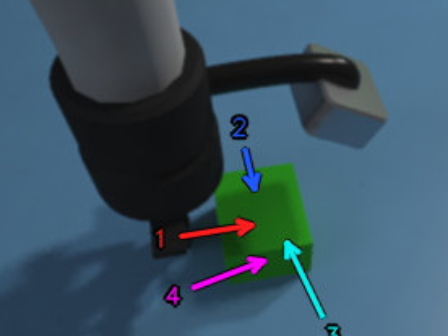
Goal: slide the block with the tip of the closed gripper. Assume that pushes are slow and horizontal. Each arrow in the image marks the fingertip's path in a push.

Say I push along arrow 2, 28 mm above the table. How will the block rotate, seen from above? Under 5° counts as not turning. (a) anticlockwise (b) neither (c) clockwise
b
